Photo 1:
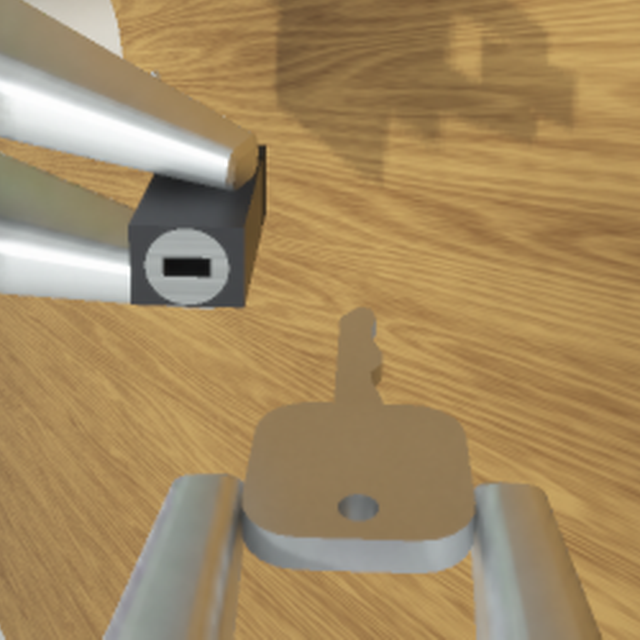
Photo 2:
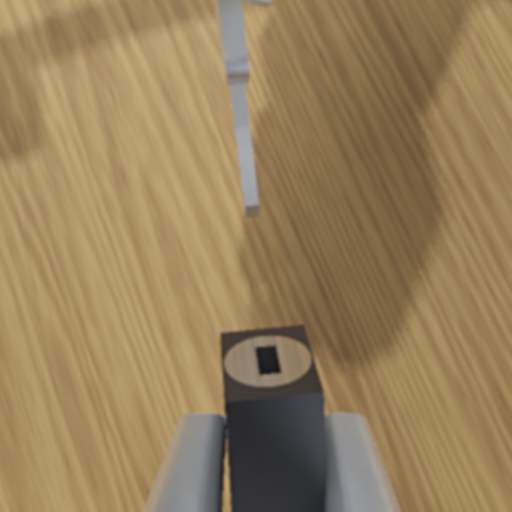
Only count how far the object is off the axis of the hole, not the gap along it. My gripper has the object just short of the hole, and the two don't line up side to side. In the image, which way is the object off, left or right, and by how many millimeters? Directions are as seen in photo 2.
Left, 1.4 mm
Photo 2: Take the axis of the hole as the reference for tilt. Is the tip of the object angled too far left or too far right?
Too far right
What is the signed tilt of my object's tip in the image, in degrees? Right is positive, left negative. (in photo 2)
4°
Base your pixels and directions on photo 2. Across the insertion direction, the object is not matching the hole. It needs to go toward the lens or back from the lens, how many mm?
Toward the lens, 26.0 mm.
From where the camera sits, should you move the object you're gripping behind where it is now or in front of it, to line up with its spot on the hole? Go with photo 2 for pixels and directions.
In front
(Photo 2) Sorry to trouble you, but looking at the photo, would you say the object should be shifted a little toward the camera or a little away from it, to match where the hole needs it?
toward
